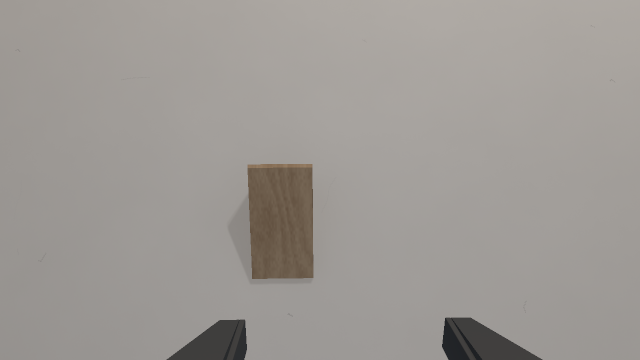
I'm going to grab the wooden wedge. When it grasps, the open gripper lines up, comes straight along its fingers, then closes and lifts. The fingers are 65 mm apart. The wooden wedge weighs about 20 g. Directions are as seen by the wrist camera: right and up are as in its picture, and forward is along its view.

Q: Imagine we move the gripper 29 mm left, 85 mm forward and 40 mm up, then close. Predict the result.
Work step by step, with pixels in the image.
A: Open fingertips: [229, 198] and [340, 197]
Their height above the table: 7 mm
Way in: clear.
The fingers overlap it by 17 mm from their tips.
Width at the pads: 33 mm
Once gripped, the pads press on it head-on.
Weight: about 20 g
Center of mass: [282, 210]
The pads can hold that.
Answer: It's held firmly, and lifts cleanly.

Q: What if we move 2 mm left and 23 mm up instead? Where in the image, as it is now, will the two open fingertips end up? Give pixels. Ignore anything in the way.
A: [238, 264] and [435, 262]

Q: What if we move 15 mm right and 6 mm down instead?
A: [292, 351] and [488, 348]

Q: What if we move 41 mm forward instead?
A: [266, 291] and [409, 290]

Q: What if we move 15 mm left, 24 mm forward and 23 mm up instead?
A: [221, 248] and [383, 247]

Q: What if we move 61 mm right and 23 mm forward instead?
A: [413, 307] and [574, 305]

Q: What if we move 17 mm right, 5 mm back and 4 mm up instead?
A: [297, 330] and [502, 327]

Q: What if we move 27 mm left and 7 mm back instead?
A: [154, 344] and [365, 342]
